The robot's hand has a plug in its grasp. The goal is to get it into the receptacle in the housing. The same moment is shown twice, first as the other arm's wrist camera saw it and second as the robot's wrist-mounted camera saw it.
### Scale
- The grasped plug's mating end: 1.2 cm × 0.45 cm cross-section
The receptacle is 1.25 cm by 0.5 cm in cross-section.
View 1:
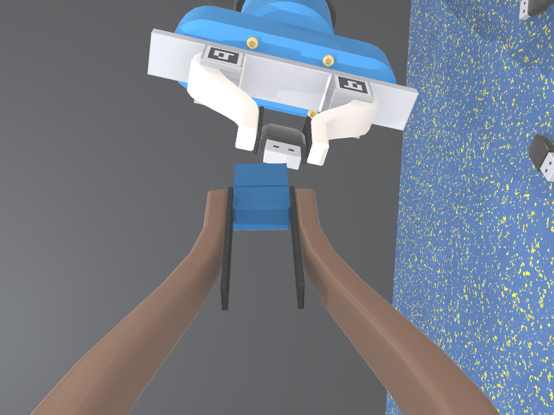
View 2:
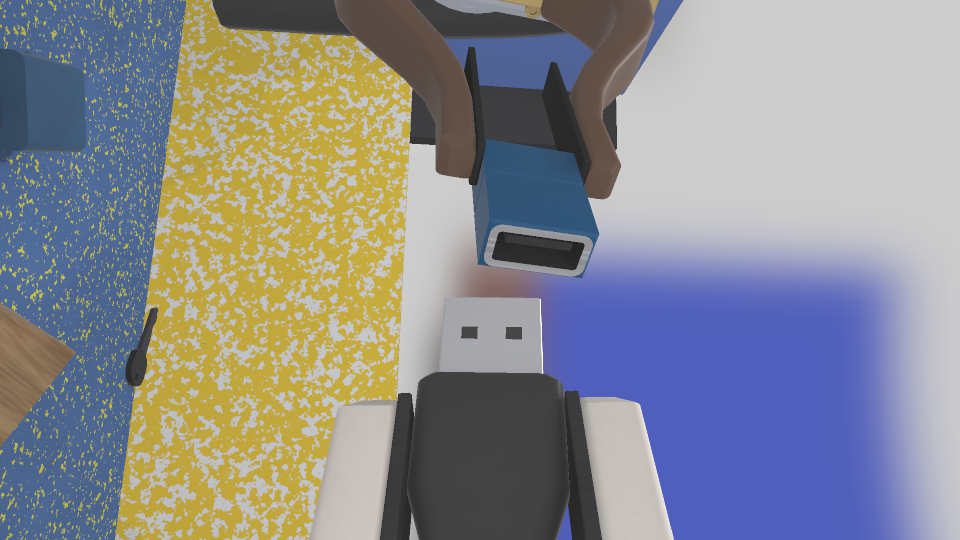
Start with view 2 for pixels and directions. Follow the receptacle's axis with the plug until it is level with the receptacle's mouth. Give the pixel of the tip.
(487, 253)
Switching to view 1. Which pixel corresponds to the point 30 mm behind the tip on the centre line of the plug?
(282, 133)
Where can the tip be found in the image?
(282, 160)
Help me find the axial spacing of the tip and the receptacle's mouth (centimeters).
1.14 cm
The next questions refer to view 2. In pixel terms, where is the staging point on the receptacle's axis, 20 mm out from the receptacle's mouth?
(557, 353)
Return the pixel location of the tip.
(492, 307)
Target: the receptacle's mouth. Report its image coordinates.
(538, 251)
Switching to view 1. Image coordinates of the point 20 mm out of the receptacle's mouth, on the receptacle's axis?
(260, 143)
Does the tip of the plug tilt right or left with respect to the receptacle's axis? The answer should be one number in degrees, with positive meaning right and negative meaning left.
-2
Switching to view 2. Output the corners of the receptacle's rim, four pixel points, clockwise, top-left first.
(498, 230), (585, 243), (575, 270), (491, 259)
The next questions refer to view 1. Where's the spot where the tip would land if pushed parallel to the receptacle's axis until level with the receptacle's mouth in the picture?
(283, 178)
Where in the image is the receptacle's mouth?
(261, 174)
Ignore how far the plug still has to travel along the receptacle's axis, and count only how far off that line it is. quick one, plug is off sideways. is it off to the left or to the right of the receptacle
to the right
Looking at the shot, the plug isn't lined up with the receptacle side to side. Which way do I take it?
Left
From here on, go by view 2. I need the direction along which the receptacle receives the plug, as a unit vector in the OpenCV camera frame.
[-0.05, -0.62, 0.78]
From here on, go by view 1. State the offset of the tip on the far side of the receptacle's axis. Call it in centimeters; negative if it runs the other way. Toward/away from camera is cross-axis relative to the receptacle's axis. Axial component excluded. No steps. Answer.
0.18
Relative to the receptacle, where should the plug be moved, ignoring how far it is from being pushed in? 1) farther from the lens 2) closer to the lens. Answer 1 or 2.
2
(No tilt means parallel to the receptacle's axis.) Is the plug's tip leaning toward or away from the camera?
It's leaning toward the camera.
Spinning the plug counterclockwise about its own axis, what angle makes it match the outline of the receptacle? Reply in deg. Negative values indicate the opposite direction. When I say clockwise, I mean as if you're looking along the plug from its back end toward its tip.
-13
